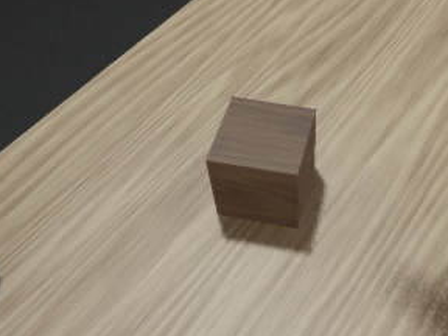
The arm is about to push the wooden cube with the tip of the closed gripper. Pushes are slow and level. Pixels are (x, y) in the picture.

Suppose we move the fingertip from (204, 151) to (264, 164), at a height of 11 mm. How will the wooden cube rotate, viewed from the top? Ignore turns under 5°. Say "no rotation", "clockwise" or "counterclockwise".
clockwise
